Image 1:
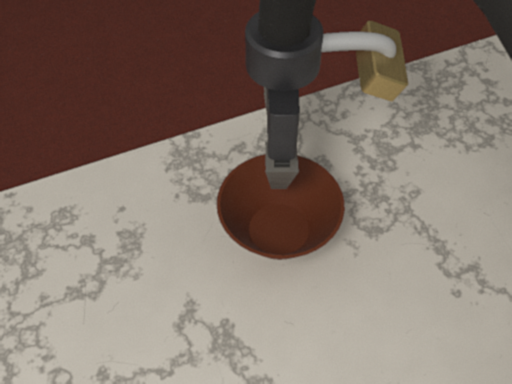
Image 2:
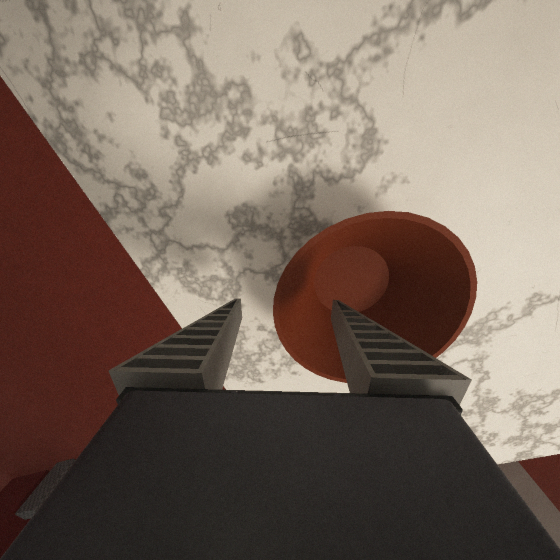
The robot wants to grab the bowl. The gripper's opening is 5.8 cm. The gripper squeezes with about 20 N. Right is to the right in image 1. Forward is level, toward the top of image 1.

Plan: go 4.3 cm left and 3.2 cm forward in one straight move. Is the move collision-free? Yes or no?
No
